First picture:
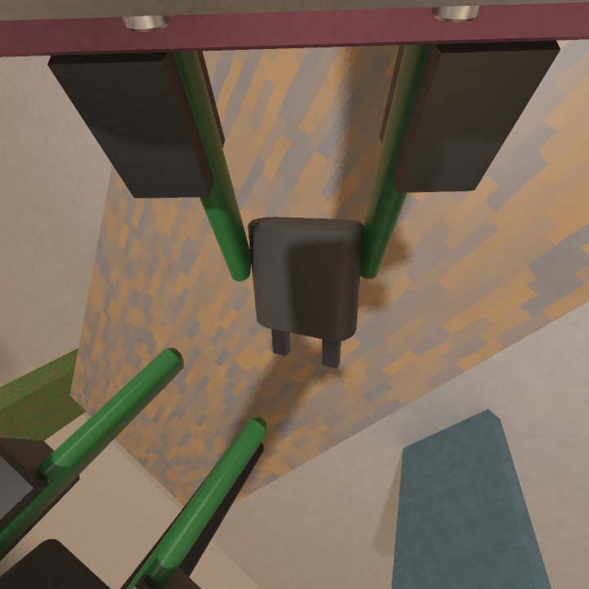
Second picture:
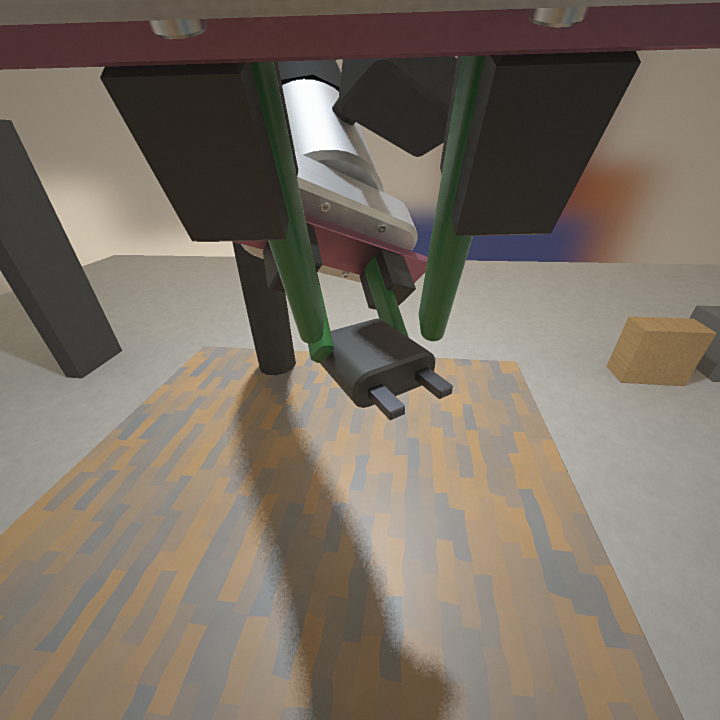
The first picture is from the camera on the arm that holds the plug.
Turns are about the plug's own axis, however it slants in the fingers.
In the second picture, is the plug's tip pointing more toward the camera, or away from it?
Toward
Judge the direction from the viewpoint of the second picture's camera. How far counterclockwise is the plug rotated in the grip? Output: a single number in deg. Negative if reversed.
23
